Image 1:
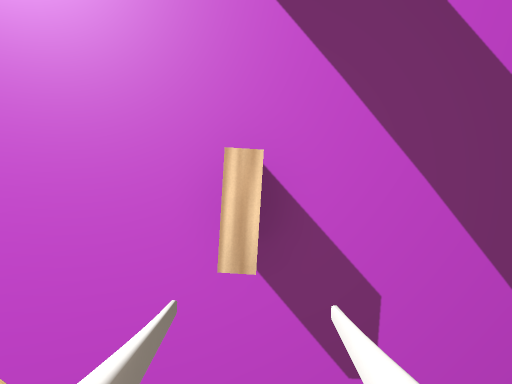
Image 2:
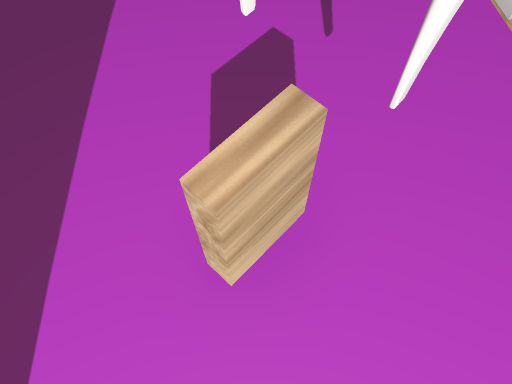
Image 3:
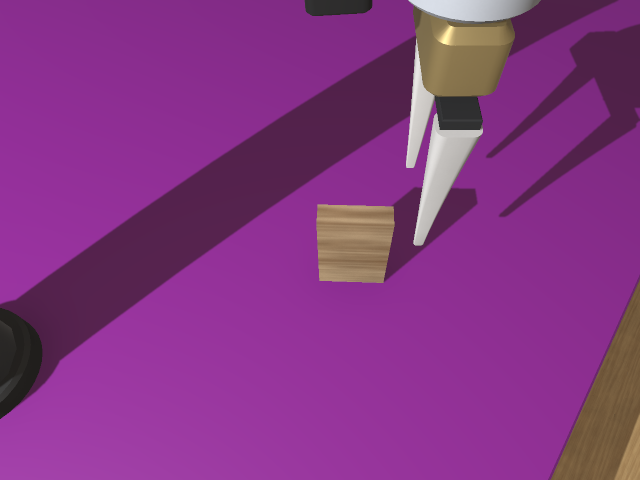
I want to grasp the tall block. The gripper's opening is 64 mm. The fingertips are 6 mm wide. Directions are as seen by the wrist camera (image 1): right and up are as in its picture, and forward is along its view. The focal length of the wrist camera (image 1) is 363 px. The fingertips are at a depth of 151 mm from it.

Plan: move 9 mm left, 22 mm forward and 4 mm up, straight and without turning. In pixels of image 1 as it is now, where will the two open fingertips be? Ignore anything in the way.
(167, 283) and (301, 288)

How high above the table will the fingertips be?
66 mm

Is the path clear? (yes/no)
yes

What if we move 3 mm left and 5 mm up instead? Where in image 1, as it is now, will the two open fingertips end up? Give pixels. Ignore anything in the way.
(169, 294) and (323, 299)

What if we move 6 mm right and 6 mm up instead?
(192, 292) and (346, 298)

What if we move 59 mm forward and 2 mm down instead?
(199, 278) and (310, 282)

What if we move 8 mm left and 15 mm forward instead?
(167, 296) and (306, 300)

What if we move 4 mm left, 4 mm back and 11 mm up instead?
(164, 281) and (322, 286)

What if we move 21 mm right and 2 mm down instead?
(226, 311) and (380, 316)
